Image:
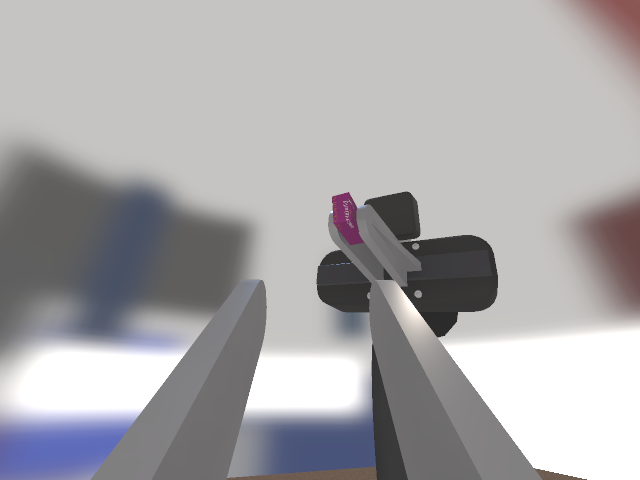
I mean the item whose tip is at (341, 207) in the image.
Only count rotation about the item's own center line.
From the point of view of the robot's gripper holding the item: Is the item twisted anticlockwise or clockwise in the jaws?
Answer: Clockwise

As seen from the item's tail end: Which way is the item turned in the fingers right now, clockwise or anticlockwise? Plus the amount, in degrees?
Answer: Clockwise, 7°

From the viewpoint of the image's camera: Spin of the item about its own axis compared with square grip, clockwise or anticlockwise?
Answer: Anticlockwise

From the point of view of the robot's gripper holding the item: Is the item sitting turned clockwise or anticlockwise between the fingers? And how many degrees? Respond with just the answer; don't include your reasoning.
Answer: Clockwise, 7°
